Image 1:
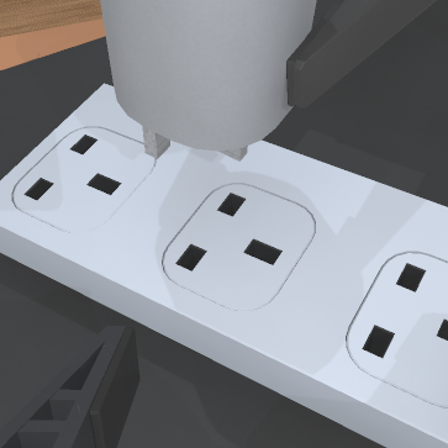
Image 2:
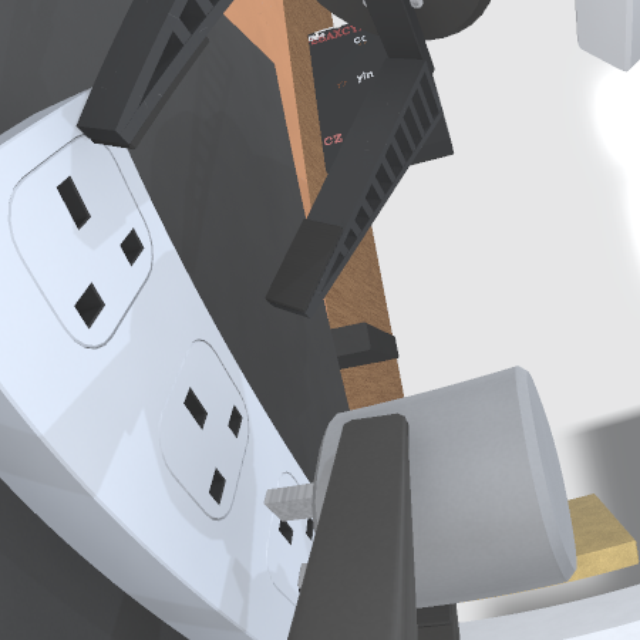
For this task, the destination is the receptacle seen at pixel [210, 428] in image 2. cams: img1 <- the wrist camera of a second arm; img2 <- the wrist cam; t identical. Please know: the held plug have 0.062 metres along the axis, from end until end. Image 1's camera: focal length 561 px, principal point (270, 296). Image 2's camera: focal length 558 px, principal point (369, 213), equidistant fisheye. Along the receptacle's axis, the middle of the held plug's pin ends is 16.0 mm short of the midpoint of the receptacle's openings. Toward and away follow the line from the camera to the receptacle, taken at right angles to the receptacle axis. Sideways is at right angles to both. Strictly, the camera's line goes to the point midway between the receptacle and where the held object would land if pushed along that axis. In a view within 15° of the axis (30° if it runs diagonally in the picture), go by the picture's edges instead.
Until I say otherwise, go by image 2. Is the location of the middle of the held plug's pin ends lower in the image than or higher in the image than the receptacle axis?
lower

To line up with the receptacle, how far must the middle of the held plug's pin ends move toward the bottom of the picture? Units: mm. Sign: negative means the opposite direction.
-24.8

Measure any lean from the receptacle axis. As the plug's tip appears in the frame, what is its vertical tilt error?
Tip tilted down

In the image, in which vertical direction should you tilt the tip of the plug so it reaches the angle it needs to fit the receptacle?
Up

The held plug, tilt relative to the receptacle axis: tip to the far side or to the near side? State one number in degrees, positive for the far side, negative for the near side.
+8
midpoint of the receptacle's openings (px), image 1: (240, 242)
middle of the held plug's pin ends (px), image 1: (208, 141)
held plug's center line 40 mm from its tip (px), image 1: (210, 8)
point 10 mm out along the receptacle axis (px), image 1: (237, 219)
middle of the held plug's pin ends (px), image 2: (289, 521)
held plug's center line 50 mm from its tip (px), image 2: (497, 485)
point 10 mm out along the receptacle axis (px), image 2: (245, 424)
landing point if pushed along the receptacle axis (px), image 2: (230, 525)
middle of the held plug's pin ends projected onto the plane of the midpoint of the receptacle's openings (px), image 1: (215, 181)

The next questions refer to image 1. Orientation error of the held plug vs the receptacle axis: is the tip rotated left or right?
left

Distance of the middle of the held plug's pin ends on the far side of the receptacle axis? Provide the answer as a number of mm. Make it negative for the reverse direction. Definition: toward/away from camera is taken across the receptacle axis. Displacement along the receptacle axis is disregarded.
+24.7

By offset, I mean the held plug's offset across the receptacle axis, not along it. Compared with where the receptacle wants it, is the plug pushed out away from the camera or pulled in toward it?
Pushed out
